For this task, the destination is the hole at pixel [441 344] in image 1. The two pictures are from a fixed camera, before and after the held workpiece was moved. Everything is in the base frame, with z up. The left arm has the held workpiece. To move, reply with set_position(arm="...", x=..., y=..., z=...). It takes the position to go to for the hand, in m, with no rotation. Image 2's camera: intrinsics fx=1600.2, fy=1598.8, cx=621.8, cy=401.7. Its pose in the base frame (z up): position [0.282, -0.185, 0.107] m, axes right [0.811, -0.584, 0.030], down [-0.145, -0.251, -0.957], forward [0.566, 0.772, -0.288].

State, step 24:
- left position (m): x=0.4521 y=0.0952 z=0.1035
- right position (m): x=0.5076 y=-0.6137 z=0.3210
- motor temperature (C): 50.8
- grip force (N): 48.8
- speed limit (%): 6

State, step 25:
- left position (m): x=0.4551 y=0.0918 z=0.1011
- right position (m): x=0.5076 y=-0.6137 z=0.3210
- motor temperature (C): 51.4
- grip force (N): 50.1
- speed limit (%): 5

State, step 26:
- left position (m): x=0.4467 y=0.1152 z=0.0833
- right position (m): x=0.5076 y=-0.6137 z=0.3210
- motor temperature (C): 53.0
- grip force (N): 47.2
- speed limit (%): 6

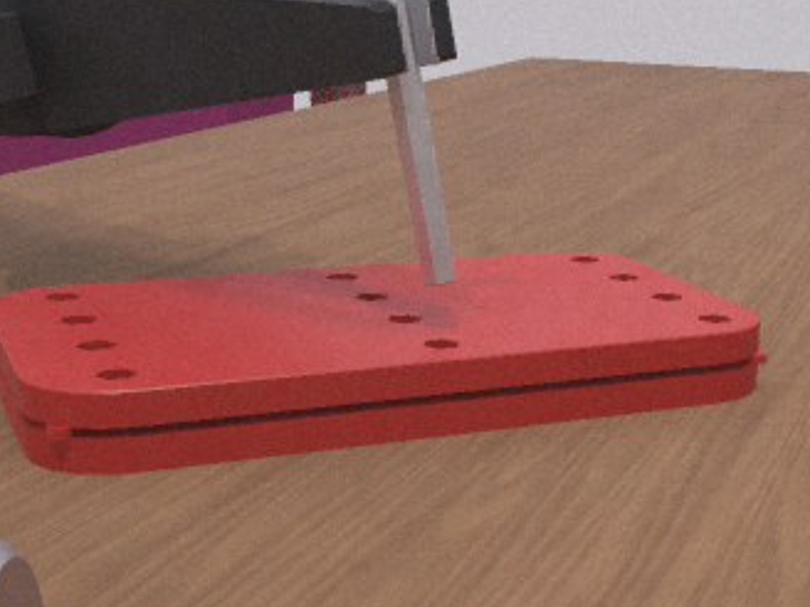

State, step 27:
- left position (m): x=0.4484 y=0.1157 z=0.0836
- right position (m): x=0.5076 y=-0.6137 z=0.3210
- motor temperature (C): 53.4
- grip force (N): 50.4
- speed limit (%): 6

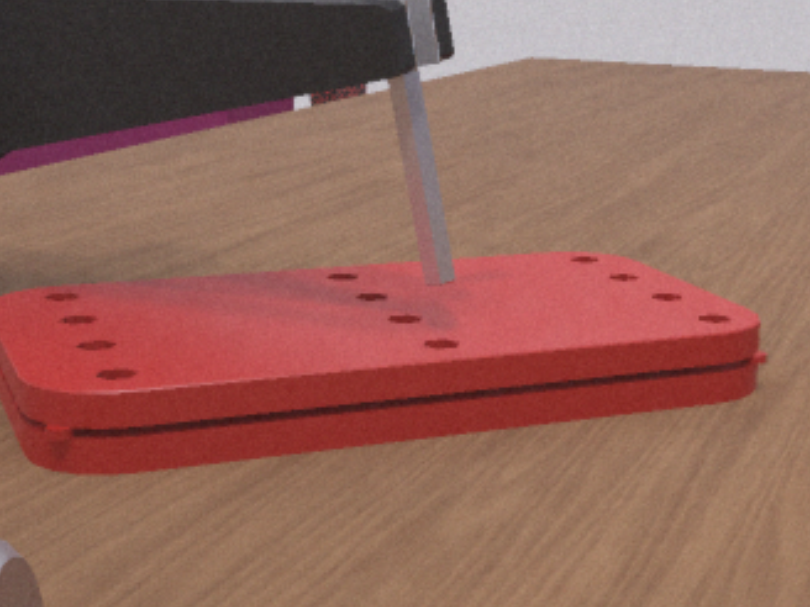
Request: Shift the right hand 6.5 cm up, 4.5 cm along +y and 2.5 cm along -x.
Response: set_position(arm="right", x=0.4826, y=-0.5687, z=0.3860)
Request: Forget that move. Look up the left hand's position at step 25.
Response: x=0.4551 y=0.0918 z=0.1011
